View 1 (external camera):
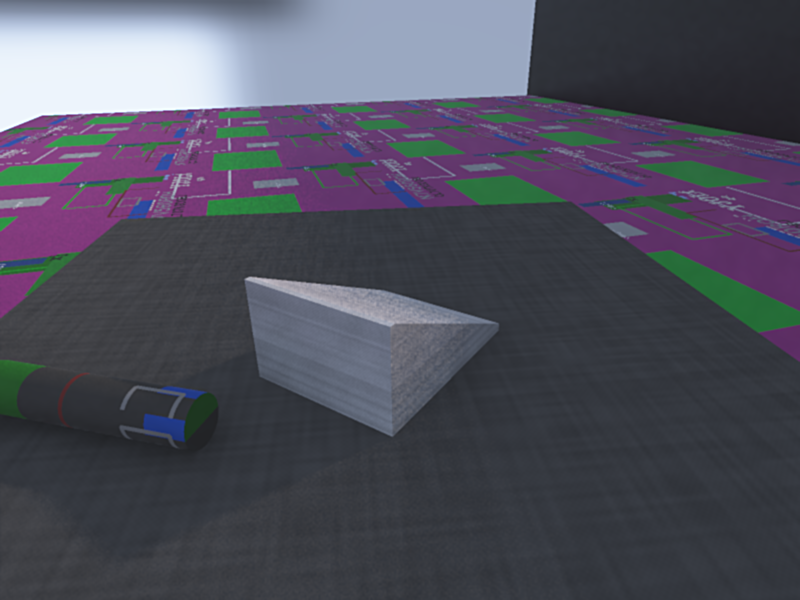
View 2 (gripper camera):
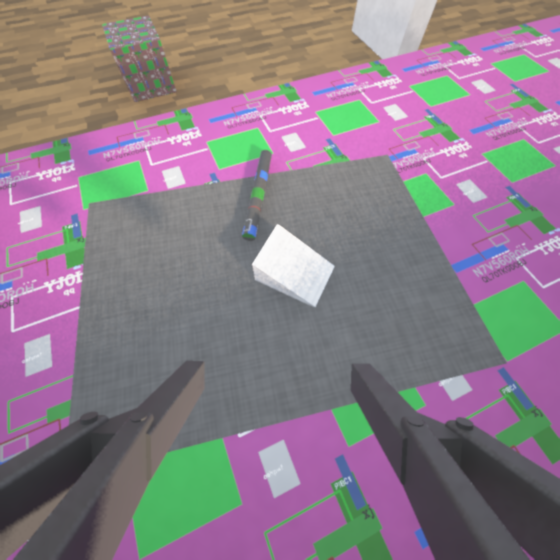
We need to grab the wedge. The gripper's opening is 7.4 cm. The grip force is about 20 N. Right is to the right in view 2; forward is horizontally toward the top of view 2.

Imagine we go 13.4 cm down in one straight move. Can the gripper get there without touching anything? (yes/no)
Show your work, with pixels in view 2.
Path of the gripper's tip: [277, 376] to [277, 391]
Height above the table: 13.0 cm to -0.4 cm
After 12.6 cm, a finger hits the table at [227, 398].
Answer: no
